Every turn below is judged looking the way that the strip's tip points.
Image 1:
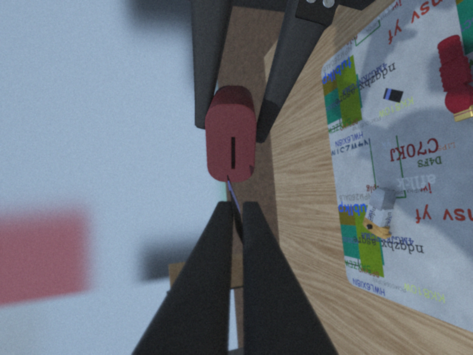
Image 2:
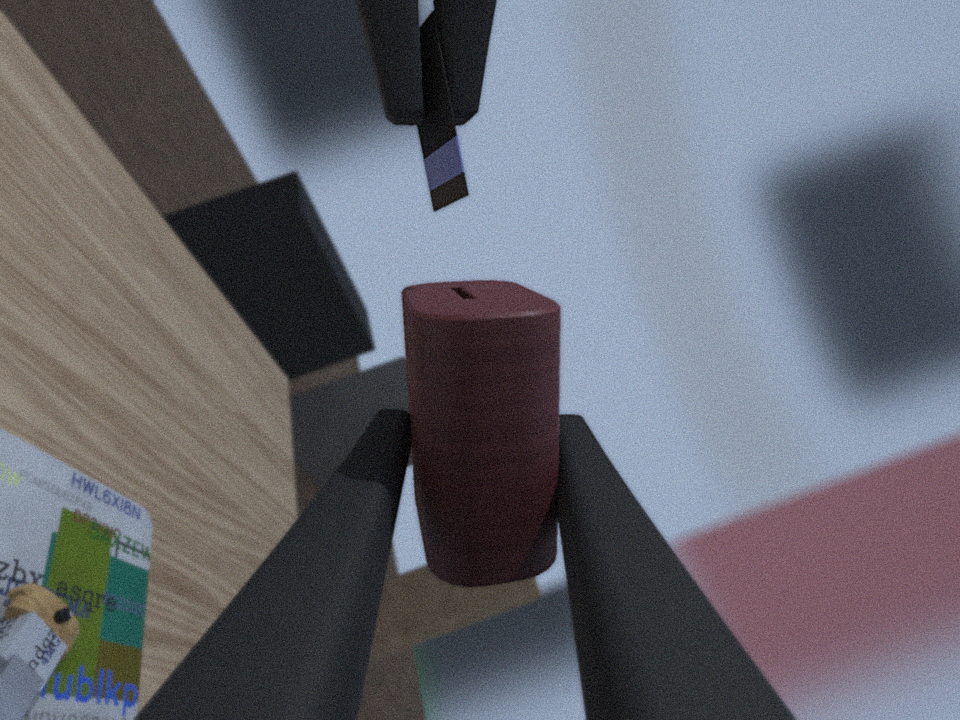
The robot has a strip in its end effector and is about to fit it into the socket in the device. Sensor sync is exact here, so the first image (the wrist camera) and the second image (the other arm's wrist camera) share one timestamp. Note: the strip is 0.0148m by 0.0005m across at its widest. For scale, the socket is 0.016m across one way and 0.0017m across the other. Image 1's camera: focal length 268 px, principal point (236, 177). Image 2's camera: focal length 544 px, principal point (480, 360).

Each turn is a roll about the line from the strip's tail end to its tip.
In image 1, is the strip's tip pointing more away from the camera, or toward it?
away

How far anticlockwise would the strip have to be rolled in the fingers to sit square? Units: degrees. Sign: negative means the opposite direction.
-17
